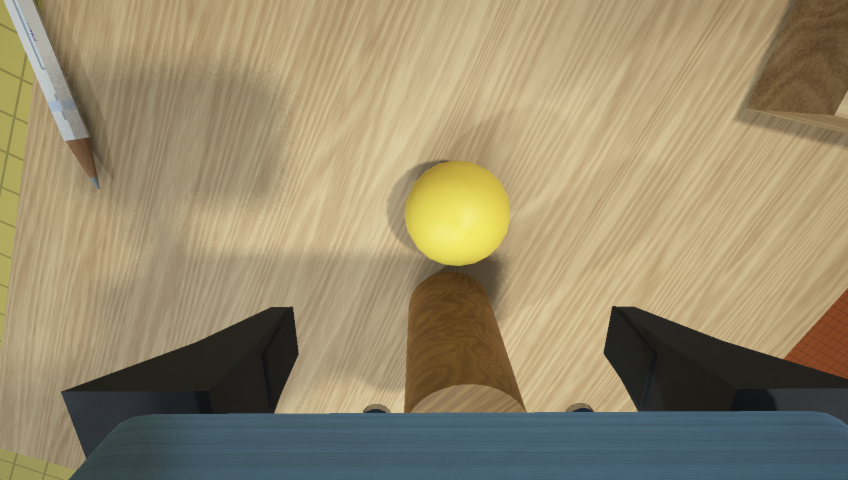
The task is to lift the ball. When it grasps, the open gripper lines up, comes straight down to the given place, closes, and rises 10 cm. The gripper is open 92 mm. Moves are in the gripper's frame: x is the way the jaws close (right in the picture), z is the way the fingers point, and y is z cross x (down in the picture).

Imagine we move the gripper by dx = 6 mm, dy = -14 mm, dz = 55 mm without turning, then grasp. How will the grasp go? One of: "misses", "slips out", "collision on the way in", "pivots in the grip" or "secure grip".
slips out

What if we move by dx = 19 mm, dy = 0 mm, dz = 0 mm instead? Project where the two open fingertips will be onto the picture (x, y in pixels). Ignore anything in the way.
(362, 330) and (671, 329)

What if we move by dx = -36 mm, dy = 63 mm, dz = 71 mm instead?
(277, 359) and (458, 359)

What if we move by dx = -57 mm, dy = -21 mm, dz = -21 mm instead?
(10, 302) and (414, 301)

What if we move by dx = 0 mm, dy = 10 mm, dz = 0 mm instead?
(299, 357) and (602, 356)
